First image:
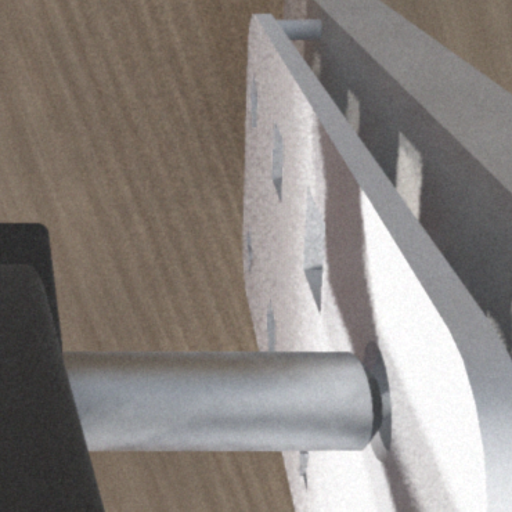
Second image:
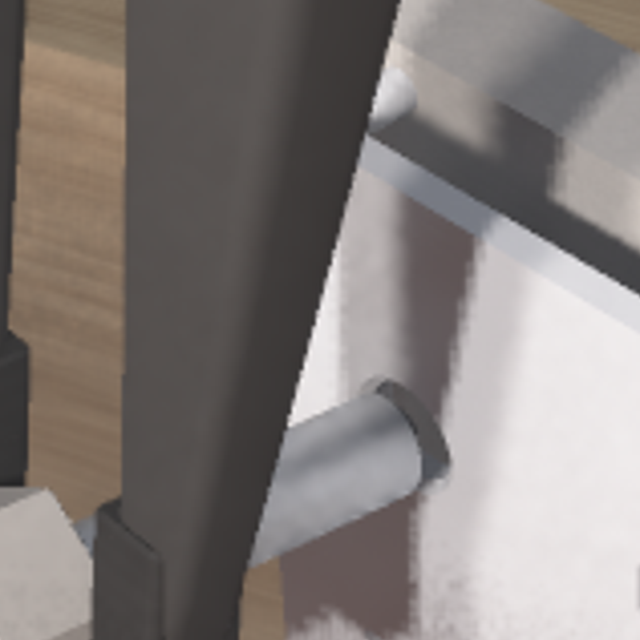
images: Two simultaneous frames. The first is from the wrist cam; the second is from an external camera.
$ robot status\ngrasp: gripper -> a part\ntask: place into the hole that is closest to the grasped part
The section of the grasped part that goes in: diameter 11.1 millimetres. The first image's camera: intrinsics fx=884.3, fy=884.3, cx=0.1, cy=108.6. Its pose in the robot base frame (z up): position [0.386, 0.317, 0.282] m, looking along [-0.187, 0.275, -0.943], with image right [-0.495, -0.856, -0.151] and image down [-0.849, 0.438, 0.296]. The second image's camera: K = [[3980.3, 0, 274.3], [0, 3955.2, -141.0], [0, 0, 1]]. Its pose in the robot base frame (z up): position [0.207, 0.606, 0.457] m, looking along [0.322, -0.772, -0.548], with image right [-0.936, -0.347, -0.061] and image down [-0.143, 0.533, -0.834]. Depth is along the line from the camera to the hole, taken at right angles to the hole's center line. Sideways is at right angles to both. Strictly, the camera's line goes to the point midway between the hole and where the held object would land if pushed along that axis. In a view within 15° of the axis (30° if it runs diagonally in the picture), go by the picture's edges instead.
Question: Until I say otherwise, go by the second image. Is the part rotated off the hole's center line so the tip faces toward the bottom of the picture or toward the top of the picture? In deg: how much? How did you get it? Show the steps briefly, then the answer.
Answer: Tip at (399, 438)
30 mm back along its center line: (165, 544)
If it were straight, that would be at (177, 589)
The difference has a component of 43.6 px toward the top of the picture
At about 10.41 px/mm, that's 43.6 / 10.41 = 4.2 mm
Its back end leans asin(4.2 / 30) = 8° that way, so its tip points toward the bottom of the picture
Answer: 8° down
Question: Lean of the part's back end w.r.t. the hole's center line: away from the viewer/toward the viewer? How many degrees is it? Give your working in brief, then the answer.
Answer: If it were straight, the part would be seen about 60° from end-on
It's seen about 56° from end-on
Its back end leans 60 - 56 = 4° toward the viewer, so its tip points away from the viewer
Answer: 4° toward
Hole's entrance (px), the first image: (375, 400)
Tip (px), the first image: (369, 400)
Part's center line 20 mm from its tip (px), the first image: (198, 400)
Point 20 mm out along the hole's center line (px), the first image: (200, 392)
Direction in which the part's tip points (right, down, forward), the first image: [1.00, 0.00, 0.00]
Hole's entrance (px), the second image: (404, 435)
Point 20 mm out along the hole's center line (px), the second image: (259, 535)
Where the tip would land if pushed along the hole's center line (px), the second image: (404, 434)
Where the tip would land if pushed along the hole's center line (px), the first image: (376, 400)
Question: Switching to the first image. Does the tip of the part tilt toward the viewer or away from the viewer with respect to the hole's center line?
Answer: Away
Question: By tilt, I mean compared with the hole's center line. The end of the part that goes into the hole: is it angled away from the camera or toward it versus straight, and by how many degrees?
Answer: Away from the camera, 9°
